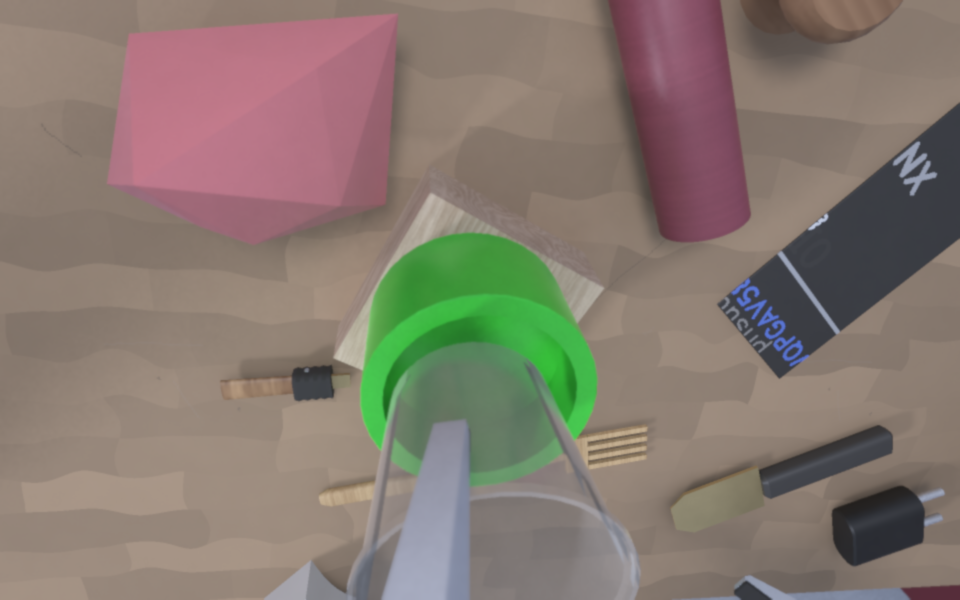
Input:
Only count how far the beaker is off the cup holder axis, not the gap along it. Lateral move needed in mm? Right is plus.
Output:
3 mm
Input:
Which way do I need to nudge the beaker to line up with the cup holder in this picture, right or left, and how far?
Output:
Right, 3 mm
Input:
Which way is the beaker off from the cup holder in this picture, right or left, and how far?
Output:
Left, 3 mm
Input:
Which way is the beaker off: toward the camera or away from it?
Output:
Toward the camera, 3 mm.
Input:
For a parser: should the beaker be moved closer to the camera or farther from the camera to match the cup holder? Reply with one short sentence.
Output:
It should be moved farther from the camera.
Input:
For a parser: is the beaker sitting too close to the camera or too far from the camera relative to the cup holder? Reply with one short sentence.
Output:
It is too close to the camera.
